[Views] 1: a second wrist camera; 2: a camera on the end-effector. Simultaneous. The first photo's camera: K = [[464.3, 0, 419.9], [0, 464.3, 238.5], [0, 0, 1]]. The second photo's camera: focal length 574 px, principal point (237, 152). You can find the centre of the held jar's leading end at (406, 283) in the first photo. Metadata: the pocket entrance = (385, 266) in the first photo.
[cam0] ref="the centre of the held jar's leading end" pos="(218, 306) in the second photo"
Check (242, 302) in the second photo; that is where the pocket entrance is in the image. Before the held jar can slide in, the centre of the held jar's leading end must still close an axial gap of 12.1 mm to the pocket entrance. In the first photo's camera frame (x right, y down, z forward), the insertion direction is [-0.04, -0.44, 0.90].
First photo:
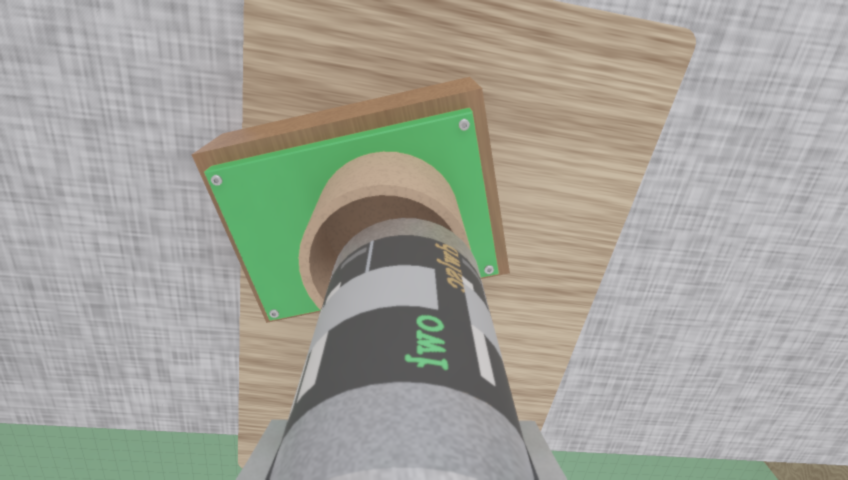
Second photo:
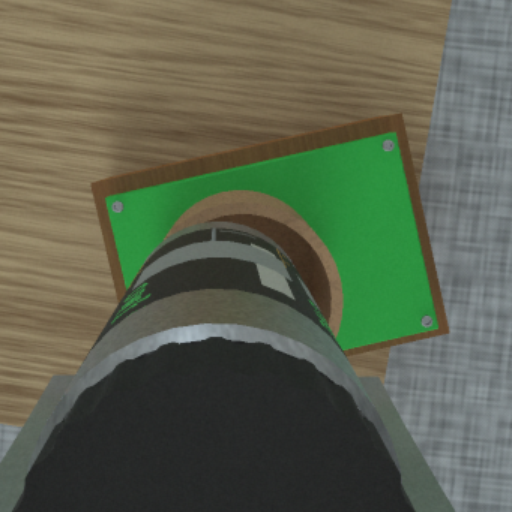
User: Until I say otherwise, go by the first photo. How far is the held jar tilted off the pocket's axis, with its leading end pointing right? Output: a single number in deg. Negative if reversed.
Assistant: 1.1

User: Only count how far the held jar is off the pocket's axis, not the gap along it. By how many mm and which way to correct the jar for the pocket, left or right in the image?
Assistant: 9.4 mm left

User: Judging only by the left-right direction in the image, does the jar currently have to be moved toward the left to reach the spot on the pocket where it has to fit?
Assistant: Yes

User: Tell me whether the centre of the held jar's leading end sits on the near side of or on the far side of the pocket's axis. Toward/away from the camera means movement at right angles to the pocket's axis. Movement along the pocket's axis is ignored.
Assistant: far side
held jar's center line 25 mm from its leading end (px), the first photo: (405, 316)
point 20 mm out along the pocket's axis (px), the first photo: (384, 289)
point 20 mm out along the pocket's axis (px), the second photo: (243, 318)
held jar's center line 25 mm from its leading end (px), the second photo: (217, 328)
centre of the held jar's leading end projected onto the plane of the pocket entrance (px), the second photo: (219, 297)
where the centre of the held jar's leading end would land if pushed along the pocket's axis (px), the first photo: (406, 269)
